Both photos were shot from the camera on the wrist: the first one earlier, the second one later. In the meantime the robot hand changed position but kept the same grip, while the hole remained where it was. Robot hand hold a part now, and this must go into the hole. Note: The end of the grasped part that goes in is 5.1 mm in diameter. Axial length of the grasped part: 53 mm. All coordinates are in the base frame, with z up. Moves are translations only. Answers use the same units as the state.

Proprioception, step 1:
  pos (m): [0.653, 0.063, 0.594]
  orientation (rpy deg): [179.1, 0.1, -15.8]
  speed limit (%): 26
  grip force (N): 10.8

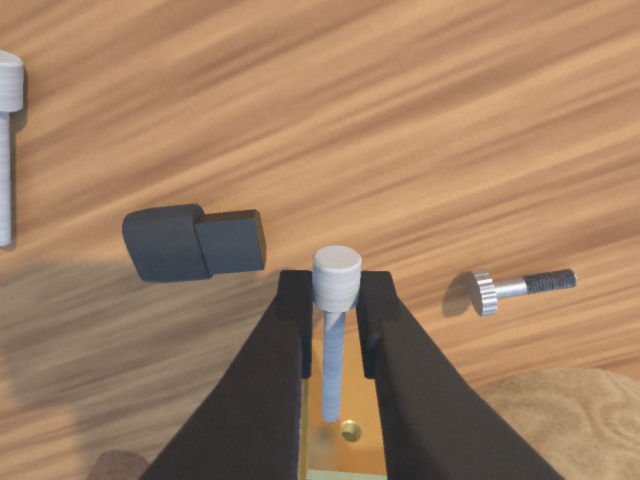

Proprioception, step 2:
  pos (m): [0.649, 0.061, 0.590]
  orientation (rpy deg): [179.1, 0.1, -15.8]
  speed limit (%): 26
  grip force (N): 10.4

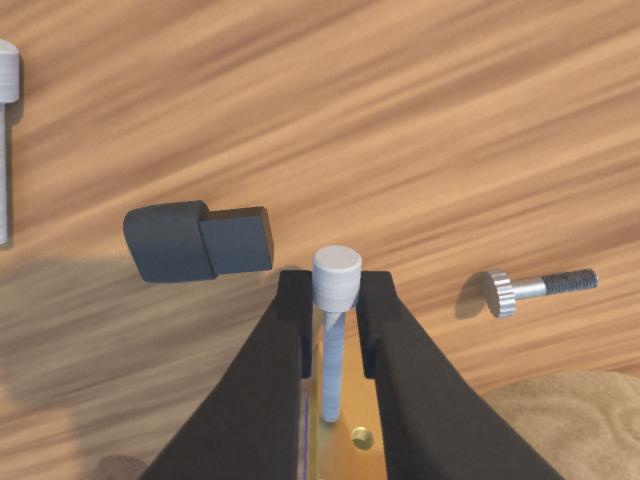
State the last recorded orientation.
[179.1, 0.1, -15.8]
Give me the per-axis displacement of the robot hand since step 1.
[-0.004, -0.002, -0.004]
